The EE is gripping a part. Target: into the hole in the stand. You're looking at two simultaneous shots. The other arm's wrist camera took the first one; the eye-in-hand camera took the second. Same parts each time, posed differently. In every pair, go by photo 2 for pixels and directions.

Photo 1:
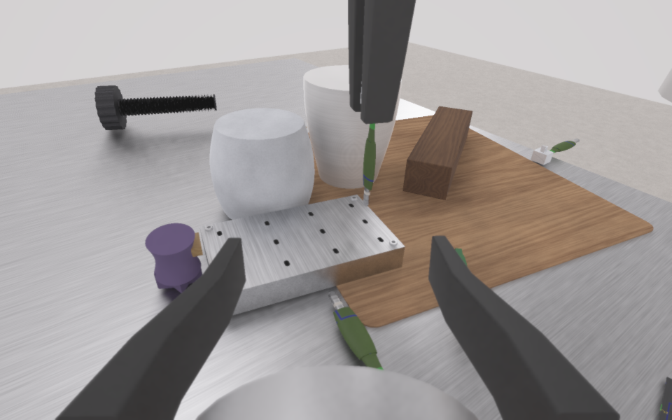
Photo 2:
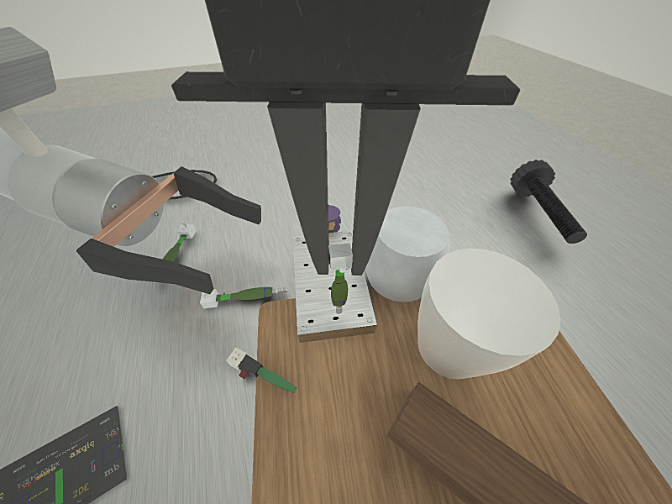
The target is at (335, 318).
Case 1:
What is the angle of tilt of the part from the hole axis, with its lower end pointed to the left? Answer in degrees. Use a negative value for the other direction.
0.0
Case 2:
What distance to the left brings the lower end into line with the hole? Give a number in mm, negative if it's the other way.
2.8
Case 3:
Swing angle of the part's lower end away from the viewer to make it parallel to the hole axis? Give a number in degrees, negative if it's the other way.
0.0
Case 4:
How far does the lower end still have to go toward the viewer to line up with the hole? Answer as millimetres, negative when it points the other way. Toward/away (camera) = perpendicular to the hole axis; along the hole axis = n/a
-0.8
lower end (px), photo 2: (339, 312)
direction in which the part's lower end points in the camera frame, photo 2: [0.00, 0.65, 0.76]

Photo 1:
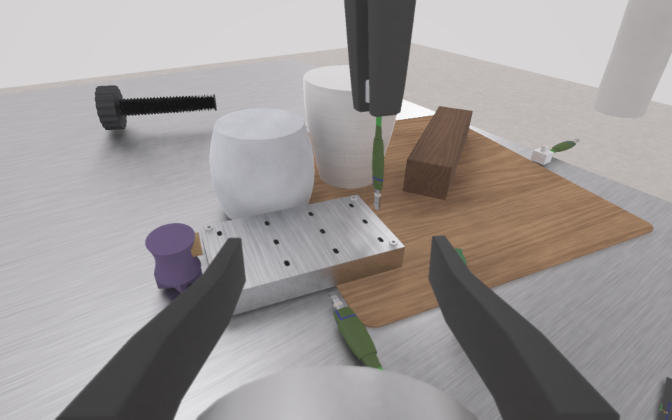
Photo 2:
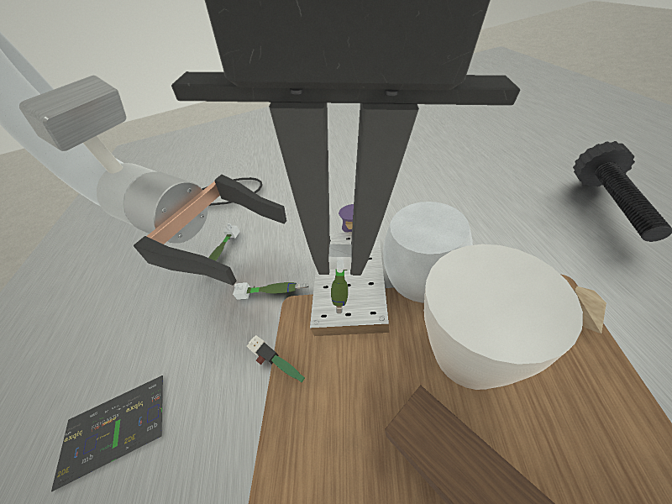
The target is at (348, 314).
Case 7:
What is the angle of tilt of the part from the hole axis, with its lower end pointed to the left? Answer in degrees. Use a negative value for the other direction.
9.3
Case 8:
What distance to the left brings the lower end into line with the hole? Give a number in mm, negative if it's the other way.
-7.4
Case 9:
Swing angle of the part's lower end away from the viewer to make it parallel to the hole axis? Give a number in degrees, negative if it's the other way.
-3.9
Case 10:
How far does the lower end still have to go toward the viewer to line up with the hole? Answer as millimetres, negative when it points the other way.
-3.3
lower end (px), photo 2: (339, 312)
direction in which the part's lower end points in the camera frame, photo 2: [0.00, 0.65, 0.76]

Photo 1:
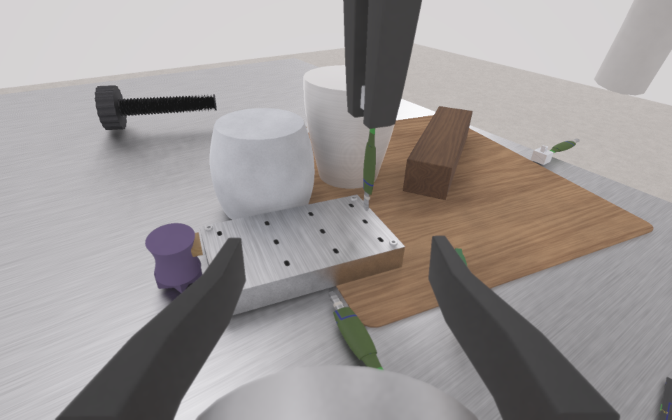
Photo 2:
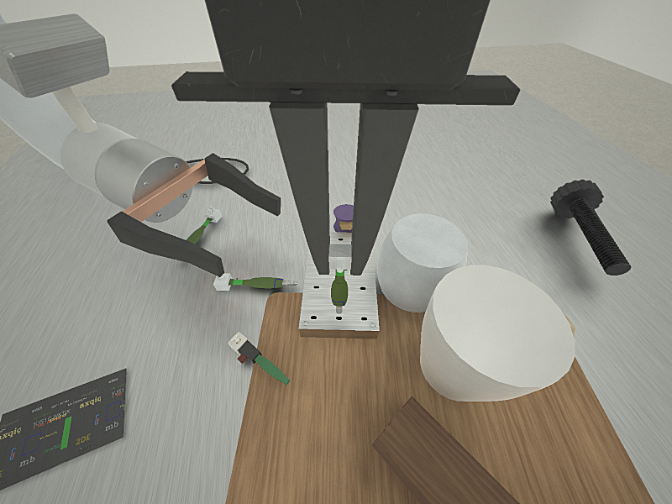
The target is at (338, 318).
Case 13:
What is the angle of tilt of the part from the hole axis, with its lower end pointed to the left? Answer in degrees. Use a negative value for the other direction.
0.0
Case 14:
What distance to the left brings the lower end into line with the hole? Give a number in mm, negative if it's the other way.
0.0
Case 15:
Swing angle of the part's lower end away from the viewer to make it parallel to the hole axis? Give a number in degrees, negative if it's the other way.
0.0
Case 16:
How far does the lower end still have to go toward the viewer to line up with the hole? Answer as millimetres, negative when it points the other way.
0.0
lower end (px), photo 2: (339, 312)
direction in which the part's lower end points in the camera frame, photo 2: [0.00, 0.65, 0.76]

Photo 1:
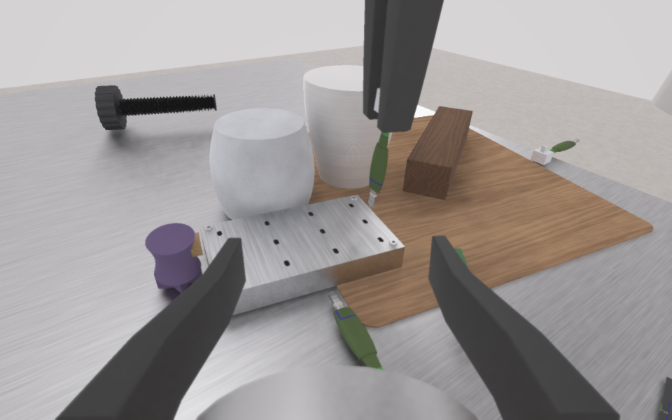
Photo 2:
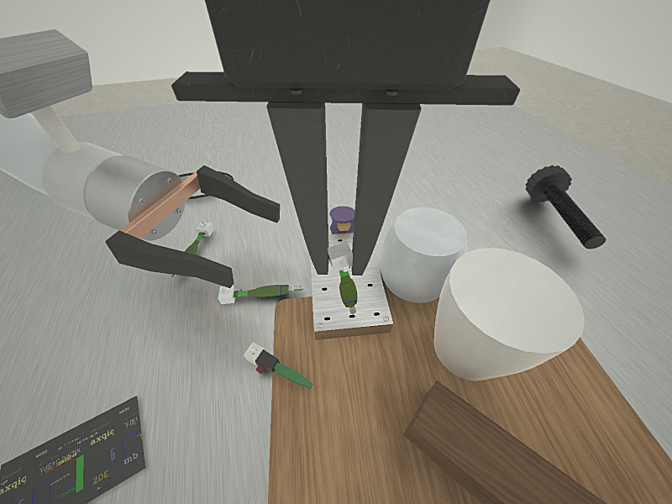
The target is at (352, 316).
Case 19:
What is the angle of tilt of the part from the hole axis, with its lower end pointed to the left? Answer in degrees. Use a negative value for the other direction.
-8.8
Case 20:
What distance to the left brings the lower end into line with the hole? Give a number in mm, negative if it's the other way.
0.8
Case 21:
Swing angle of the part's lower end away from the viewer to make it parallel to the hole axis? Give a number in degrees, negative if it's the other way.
-2.0
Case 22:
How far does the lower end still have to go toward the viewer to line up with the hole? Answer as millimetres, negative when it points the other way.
-3.6
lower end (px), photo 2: (353, 313)
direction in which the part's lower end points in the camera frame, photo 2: [0.16, 0.65, 0.75]
